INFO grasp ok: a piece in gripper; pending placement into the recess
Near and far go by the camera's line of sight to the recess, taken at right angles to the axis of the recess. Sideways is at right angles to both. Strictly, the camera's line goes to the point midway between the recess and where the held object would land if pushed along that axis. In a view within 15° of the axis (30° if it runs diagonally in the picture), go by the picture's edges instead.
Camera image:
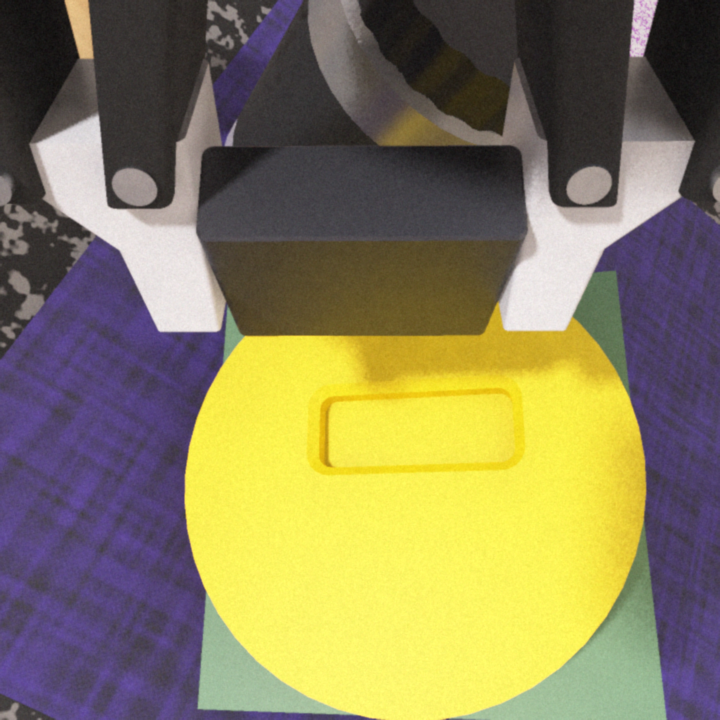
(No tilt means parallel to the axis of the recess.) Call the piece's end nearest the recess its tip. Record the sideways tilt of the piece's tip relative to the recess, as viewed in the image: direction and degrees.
Left, 10°

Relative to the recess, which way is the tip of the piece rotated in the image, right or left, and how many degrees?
Left, 10 degrees

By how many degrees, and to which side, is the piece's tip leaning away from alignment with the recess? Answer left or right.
10 degrees, left

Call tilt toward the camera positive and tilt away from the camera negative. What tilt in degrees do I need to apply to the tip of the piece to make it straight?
+6°

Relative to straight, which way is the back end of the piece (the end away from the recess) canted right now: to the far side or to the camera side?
Camera side

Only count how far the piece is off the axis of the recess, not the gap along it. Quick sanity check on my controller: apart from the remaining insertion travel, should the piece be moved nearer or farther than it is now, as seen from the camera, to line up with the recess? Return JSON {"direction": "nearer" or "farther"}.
{"direction": "nearer"}

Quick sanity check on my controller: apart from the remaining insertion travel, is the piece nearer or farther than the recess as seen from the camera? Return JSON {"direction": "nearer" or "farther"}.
{"direction": "farther"}
